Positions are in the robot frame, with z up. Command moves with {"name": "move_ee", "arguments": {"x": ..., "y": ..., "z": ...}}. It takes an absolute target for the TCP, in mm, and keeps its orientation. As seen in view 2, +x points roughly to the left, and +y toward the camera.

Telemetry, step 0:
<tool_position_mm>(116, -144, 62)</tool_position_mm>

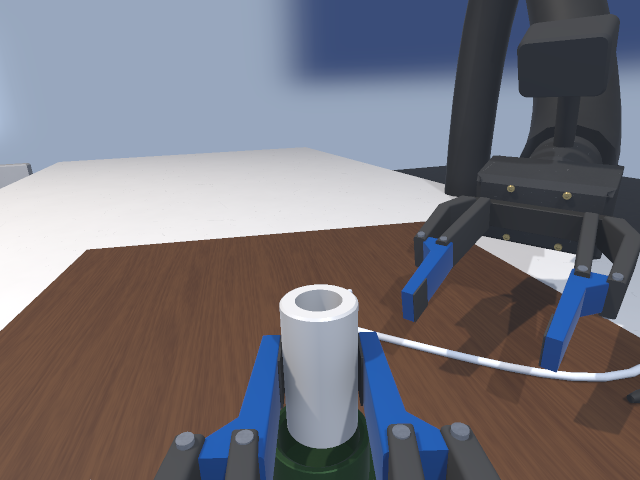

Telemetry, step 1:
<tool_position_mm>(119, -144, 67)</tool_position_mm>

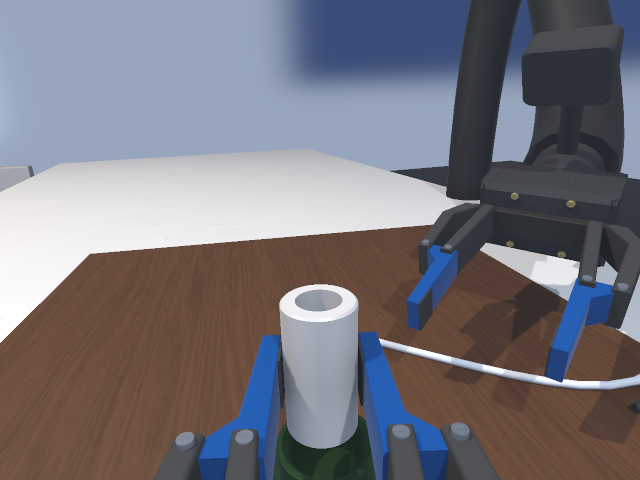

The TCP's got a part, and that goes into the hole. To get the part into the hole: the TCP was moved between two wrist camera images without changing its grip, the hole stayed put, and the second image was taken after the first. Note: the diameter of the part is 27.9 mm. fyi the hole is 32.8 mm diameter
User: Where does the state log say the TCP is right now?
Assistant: (119, -144, 67)
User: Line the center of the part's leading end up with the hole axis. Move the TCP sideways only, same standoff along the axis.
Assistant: {"name": "move_ee", "arguments": {"x": 117, "y": -144, "z": 67}}
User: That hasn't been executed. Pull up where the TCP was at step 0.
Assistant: (116, -144, 62)
